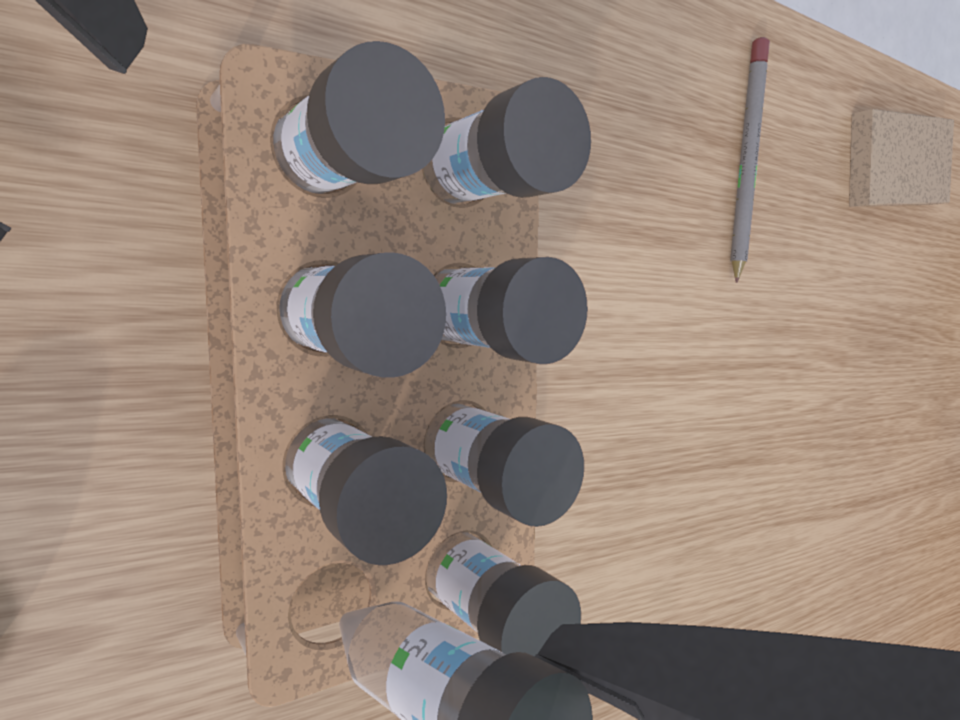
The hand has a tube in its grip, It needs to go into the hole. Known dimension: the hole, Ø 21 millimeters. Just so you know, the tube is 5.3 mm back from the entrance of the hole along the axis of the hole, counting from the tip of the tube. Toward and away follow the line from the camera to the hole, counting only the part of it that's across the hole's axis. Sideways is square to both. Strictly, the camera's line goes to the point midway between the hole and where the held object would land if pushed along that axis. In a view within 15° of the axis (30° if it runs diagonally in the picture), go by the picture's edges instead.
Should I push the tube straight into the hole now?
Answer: Not yet. Tilt the tube's back end 10° left, pivoting on its tip. Shift the tube 3 mm to the near side. Then slide it straight in.
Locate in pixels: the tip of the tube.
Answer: (348, 621)
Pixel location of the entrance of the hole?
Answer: (333, 605)
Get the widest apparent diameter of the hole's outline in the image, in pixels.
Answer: 91
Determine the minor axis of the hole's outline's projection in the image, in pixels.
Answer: 70
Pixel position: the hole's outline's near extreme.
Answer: (310, 577)
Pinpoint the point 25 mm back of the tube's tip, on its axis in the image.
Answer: (405, 657)
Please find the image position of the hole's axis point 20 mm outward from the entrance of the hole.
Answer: (364, 643)
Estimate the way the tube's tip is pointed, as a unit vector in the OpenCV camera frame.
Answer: [-0.65, 0.00, 0.76]
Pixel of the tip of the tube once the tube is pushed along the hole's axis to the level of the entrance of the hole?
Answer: (340, 612)
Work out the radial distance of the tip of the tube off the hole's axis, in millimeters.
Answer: 3
